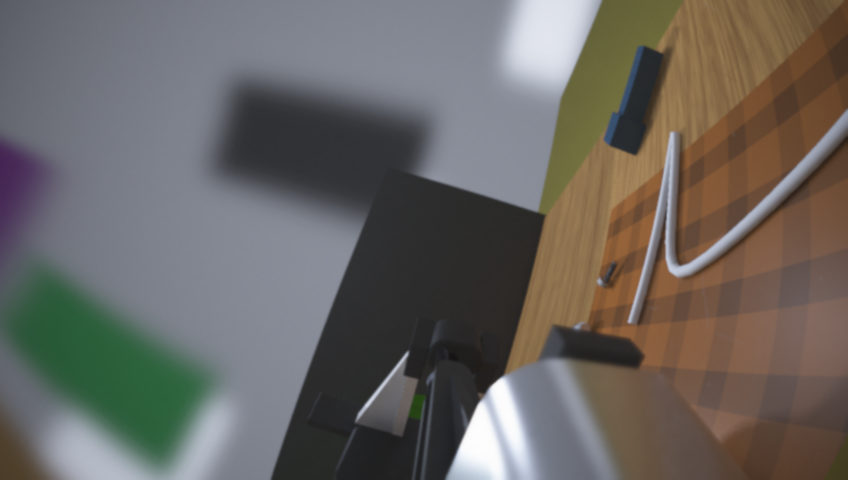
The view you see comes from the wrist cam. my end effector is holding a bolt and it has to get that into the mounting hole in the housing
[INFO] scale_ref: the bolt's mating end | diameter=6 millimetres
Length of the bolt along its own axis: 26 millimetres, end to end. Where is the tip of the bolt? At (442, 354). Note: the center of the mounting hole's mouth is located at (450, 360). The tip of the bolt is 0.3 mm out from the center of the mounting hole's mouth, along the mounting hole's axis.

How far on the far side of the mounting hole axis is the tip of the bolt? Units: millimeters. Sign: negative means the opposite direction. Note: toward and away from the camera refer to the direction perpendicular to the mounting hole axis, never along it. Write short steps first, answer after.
Leading end at (442, 354), mounting hole at (450, 360)
Gap along the axis ≈ 0.3 mm
Pushed straight in, it lands at (442, 353)
Its miss has a component of 6.2 px towards the camera
Scale that way ≈ 2.12 px/mm
Offset = 6.2 / 2.12 = 2.9 mm
=> -2.9
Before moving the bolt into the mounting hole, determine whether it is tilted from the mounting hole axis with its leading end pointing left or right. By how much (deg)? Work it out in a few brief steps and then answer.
Leading end at (442, 354)
10 mm back along its center line: (442, 366)
If it were straight, that would be at (441, 365)
The difference has a component of 1.5 px right
At about 2.59 px/mm, that's 1.5 / 2.59 = 0.6 mm
Its rear end leans asin(0.6 / 10) = 3° that way, so its leading end points left
=> Left, 3°
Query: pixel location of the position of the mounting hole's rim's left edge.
(441, 360)
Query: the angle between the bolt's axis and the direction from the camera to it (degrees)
29°
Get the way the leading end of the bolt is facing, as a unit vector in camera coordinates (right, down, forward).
[0.04, -0.22, 0.98]
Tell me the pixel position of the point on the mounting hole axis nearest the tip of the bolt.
(450, 361)
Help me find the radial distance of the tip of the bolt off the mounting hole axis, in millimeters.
4.5 mm
